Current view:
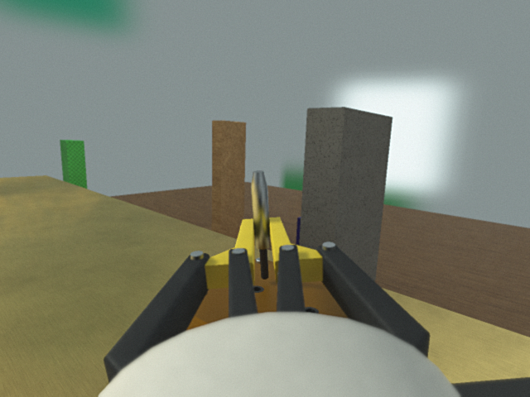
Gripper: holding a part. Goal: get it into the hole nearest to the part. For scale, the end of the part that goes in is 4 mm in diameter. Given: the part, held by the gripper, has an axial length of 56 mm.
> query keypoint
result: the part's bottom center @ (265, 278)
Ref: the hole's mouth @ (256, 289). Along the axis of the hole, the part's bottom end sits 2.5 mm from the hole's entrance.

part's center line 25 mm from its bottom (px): (262, 232)
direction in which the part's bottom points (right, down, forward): [0.05, 0.96, 0.28]
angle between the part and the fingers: 90.0 degrees
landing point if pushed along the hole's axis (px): (264, 282)
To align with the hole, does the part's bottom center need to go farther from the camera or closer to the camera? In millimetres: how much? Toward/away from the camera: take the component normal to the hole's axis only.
7.6 mm closer
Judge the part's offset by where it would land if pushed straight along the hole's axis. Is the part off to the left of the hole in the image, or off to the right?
It's off to the right.
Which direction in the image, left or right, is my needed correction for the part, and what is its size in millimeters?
Left, 4.0 mm
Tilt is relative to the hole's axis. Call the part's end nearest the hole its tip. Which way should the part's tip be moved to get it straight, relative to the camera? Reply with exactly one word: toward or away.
toward
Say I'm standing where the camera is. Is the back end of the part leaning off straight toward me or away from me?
Toward
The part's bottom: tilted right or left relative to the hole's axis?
right
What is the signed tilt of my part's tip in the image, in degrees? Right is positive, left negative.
5.2°
